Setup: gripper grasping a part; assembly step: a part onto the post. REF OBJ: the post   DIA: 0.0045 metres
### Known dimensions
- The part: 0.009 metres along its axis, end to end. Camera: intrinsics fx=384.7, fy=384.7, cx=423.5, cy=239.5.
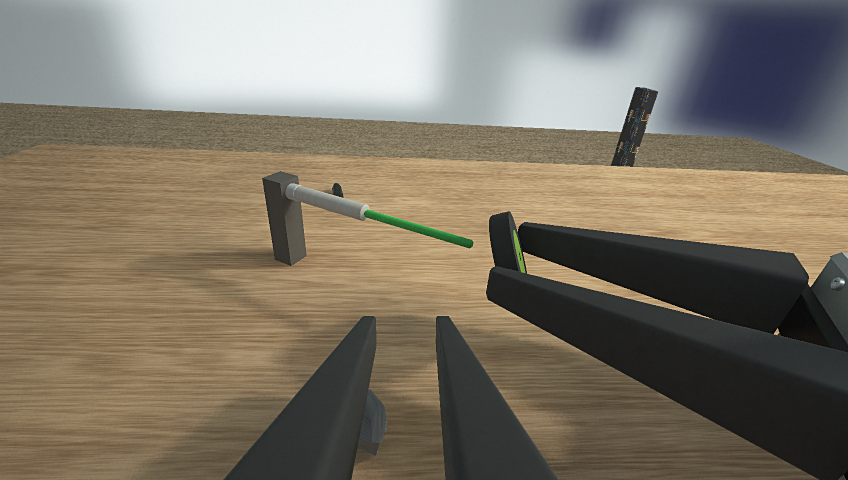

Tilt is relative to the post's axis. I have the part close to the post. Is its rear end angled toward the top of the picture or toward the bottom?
Top
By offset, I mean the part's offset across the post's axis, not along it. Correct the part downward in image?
No
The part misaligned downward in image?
Yes
